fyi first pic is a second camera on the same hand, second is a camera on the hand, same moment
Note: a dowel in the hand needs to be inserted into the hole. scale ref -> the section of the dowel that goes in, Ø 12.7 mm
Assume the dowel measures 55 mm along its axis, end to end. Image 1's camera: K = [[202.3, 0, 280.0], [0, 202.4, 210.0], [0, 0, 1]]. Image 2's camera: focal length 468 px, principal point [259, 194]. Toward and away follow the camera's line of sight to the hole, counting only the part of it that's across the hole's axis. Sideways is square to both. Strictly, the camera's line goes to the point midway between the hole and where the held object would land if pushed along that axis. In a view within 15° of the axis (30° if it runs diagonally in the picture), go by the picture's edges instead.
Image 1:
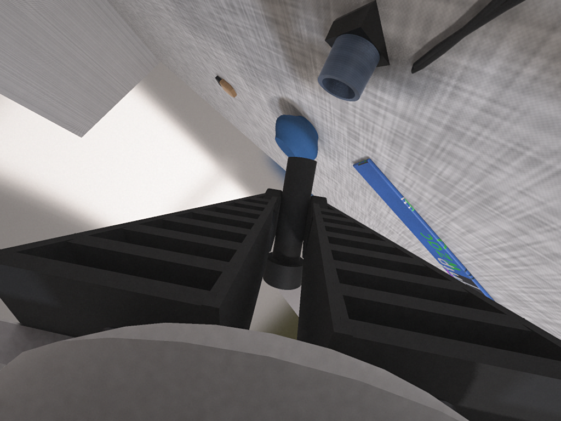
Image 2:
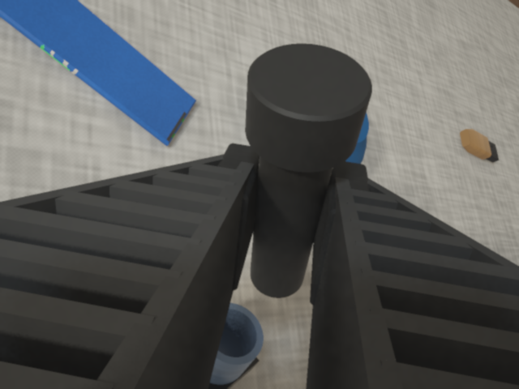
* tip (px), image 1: [302, 159]
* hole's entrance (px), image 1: [338, 89]
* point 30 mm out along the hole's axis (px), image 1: [303, 159]
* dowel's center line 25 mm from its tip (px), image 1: [292, 216]
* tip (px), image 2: [277, 273]
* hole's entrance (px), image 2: [232, 332]
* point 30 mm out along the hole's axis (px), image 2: [274, 274]
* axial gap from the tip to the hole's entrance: 30.5 mm
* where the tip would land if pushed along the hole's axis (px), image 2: [233, 332]
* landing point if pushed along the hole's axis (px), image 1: [337, 88]
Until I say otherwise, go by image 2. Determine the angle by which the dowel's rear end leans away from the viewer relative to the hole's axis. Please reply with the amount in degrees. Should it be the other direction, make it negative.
-13
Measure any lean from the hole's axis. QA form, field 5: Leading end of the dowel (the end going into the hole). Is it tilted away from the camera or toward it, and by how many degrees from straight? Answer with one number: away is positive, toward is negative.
13°
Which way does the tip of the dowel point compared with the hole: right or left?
Right
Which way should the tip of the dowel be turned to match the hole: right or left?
Left
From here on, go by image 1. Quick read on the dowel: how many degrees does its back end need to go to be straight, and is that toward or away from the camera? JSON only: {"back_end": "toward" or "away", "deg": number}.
{"back_end": "away", "deg": 8}
